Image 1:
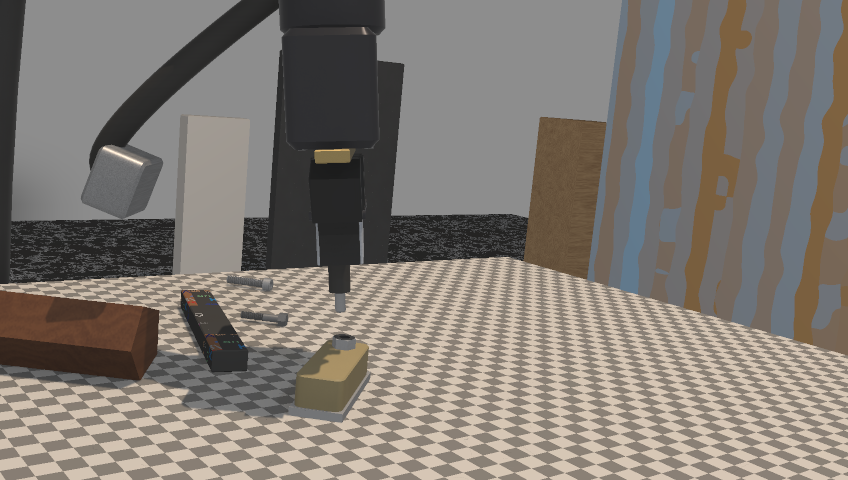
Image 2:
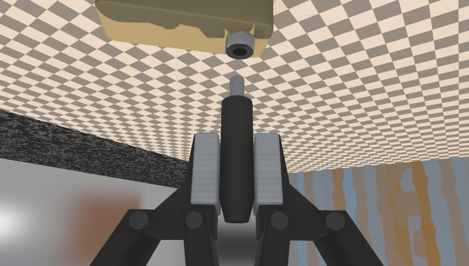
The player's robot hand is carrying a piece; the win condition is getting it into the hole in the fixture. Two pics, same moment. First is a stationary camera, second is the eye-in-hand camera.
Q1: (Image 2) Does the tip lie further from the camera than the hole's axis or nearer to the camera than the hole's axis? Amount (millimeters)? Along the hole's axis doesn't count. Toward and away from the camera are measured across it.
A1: Nearer, 3 mm
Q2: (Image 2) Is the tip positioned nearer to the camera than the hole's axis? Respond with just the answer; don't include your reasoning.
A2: Yes
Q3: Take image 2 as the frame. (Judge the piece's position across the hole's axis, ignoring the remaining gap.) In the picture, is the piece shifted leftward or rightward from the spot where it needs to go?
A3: It's shifted leftward.
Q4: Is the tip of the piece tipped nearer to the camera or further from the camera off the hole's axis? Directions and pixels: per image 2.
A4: Further
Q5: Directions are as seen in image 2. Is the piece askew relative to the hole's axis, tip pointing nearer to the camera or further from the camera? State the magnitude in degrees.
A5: Further, 7°
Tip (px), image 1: (340, 311)
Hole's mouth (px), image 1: (344, 337)
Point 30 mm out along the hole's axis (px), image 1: (349, 281)
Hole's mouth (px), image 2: (239, 51)
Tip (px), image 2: (237, 78)
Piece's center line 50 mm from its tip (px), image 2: (236, 213)
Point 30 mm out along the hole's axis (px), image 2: (238, 121)
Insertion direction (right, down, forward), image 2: [0.03, -0.95, 0.31]
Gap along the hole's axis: 14 mm
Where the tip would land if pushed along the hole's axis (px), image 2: (237, 47)
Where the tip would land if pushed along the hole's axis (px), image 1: (338, 337)
